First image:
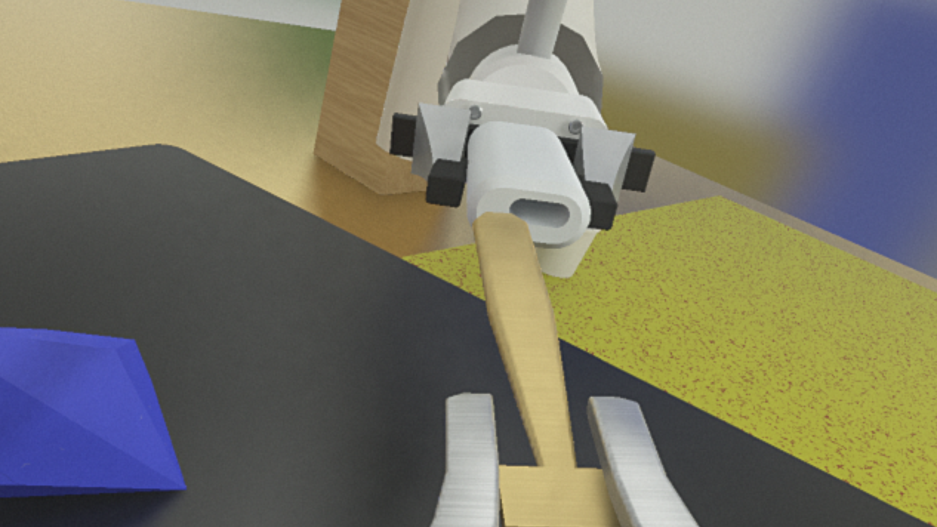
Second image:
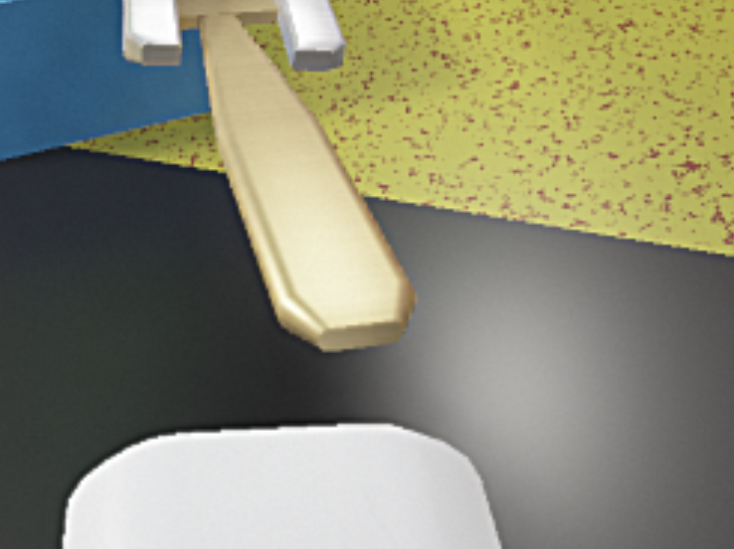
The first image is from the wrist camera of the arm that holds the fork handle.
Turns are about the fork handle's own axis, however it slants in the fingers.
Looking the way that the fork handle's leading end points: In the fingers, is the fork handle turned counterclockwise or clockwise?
clockwise
